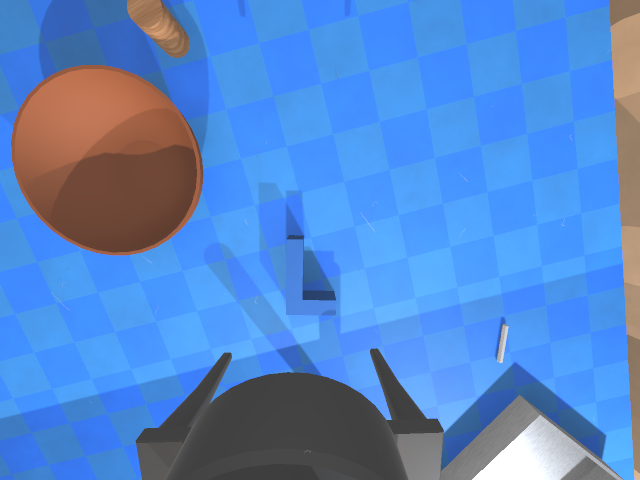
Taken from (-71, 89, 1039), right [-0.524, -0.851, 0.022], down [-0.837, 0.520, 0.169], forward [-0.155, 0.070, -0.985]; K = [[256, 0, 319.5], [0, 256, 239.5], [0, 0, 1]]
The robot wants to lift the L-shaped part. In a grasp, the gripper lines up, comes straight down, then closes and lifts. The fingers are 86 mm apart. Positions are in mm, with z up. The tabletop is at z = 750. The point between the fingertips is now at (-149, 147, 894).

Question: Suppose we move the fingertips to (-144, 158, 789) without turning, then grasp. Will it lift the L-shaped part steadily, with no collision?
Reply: No

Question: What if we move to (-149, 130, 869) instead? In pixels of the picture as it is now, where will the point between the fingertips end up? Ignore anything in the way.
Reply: (322, 321)

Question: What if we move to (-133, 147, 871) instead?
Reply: (290, 316)
